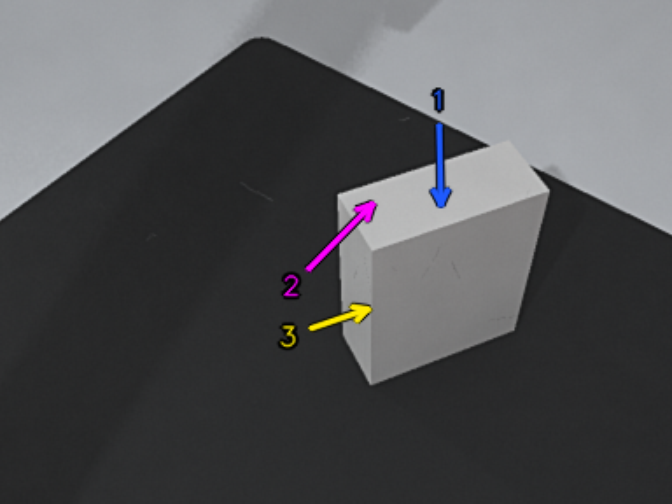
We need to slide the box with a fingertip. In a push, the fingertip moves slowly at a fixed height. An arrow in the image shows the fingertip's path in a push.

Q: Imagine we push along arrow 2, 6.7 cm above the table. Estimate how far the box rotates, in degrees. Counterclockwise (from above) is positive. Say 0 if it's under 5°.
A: -31
